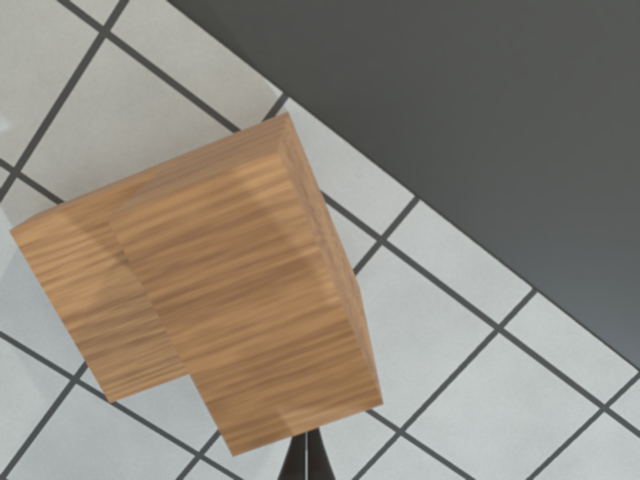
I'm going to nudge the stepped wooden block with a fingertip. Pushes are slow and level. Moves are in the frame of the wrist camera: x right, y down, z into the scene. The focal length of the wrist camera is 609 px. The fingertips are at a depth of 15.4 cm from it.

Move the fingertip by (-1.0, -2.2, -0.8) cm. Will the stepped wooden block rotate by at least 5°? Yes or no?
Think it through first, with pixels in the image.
The push goes from (306, 433) to (266, 350).
In the image, it goes mostly up.
The center of mass is at (229, 267). Projected to the push's height, it's at (227, 271).
The push's line passes through the center of mass.
Pushing up, through the center of mass, slides it with almost no turn.
Answer: No
